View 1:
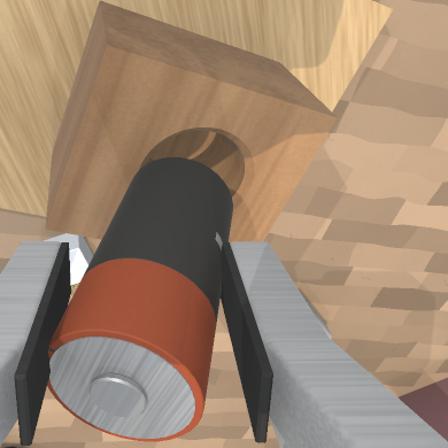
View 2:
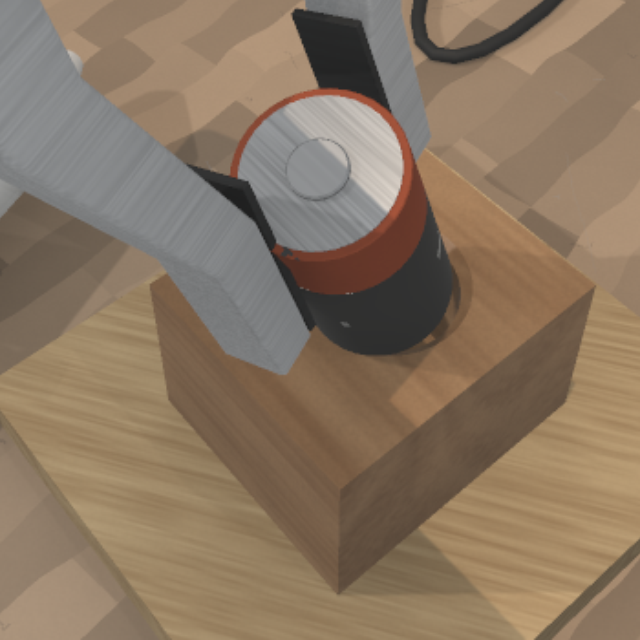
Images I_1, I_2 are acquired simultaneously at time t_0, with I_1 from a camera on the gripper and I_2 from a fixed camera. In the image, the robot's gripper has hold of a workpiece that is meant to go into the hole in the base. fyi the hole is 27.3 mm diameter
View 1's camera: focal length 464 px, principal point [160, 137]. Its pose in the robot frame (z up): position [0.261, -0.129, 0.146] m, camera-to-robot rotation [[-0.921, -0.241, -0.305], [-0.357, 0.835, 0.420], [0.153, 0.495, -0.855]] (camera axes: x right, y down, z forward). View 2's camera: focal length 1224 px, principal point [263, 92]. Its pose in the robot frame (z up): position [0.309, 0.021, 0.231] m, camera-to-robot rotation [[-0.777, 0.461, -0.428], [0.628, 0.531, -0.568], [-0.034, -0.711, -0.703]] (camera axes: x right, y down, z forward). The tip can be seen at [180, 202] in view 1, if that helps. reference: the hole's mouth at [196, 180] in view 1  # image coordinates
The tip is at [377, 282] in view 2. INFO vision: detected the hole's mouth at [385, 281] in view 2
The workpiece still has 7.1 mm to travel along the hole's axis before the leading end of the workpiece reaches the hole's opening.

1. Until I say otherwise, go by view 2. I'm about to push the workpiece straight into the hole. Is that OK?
Not yet. Swing the workpiece's tail end 10° to the right and 19° away from the viewer, pivoting on its tip. Shift the workpiece 1.3 mm to the right and 5.6 mm away from the viewer. Then slide it straight in.
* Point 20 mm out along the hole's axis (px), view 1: [216, 231]
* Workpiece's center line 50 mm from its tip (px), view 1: [119, 391]
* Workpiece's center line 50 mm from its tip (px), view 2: [319, 171]
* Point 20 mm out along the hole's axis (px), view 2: [389, 210]
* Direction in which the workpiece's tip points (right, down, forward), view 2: [0.24, 0.44, 0.86]
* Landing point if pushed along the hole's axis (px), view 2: [376, 306]
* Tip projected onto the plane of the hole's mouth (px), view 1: [174, 185]
